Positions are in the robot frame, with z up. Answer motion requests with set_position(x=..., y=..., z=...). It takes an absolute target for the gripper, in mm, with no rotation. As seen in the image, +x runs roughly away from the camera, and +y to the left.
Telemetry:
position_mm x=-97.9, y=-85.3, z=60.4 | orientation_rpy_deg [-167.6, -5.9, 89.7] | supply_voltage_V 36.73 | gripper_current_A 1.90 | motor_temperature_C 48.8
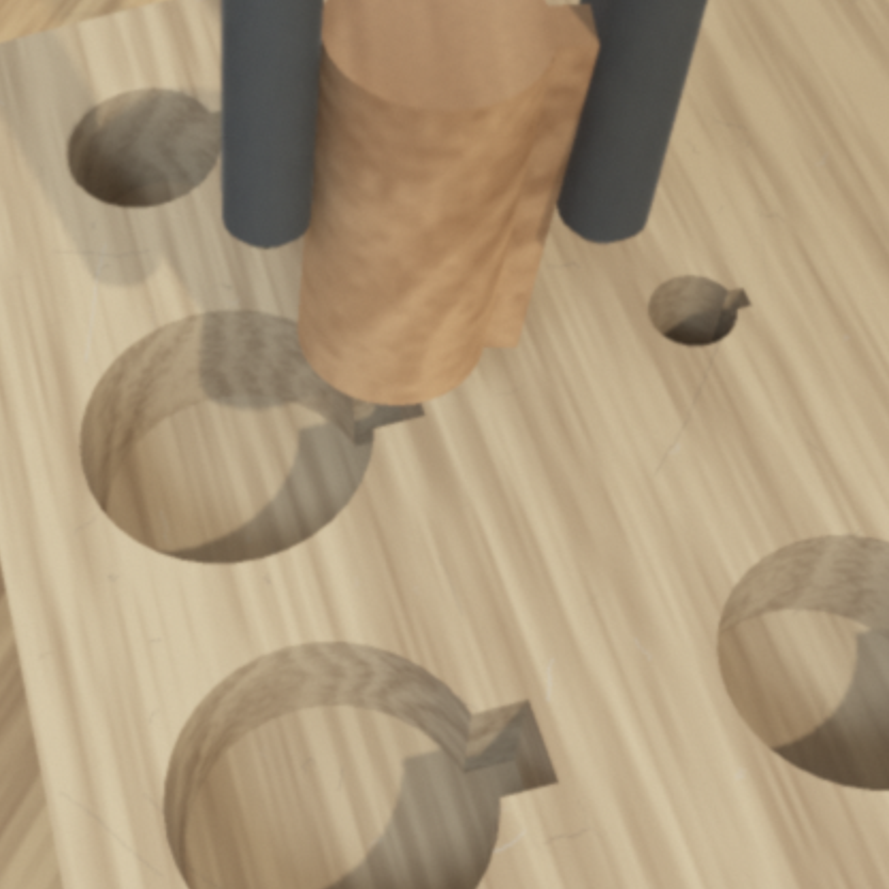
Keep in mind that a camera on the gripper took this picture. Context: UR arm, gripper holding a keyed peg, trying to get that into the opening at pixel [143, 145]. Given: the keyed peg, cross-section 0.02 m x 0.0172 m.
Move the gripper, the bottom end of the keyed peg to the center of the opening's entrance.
set_position(x=-61.0, y=-60.5, z=47.0)
